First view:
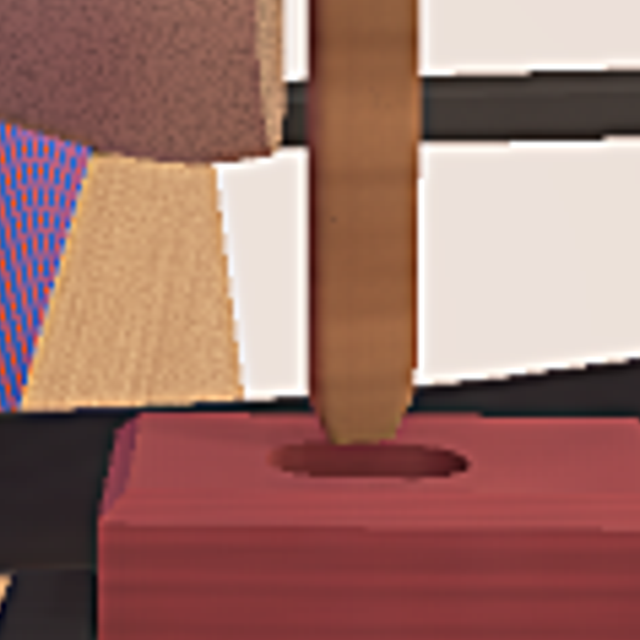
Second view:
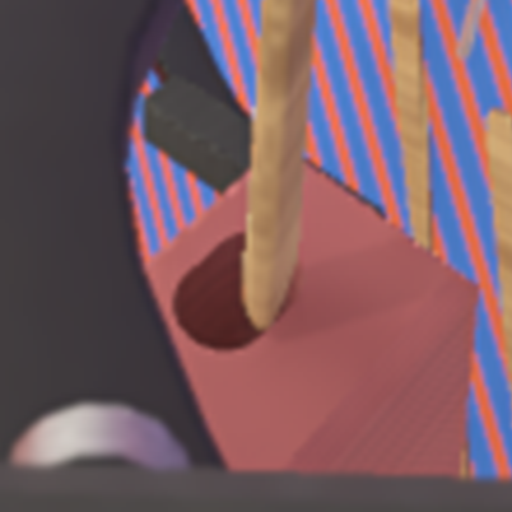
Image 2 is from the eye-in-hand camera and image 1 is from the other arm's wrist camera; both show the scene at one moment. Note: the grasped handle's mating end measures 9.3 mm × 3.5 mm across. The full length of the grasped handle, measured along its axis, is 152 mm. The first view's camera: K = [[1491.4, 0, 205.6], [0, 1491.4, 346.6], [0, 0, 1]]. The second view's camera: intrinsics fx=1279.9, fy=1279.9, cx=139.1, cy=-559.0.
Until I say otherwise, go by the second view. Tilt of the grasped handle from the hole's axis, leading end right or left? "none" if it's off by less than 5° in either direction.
none
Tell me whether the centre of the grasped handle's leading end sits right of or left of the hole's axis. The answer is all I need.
Right
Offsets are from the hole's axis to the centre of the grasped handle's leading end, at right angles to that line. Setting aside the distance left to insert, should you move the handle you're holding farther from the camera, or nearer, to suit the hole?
Farther
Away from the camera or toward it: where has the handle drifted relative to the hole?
Toward it
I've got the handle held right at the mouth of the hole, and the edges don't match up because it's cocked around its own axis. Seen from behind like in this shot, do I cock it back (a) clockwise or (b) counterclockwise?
a
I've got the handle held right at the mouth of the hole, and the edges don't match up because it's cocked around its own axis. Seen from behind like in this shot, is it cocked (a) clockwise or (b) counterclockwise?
b
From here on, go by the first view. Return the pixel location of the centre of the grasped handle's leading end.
x=361, y=438
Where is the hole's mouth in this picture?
x=366, y=460
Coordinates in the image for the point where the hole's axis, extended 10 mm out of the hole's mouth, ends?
x=371, y=335
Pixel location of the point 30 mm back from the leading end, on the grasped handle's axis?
x=363, y=62
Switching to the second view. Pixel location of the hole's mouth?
x=239, y=288
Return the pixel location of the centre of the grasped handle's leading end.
x=268, y=306
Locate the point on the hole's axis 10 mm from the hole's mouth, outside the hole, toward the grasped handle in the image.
x=242, y=212
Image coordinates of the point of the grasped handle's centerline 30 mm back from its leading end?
x=285, y=63
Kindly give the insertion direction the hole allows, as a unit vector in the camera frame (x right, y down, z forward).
[-0.01, 0.97, 0.26]
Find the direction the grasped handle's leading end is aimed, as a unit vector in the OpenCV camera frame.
[-0.03, 0.97, 0.24]
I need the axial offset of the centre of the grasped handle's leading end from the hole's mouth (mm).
0.7 mm
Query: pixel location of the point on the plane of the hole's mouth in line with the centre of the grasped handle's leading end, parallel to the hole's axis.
x=268, y=311
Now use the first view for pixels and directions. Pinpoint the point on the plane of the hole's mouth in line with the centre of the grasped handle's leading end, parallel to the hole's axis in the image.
x=360, y=447
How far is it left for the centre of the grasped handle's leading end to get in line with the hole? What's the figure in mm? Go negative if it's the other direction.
-0.5
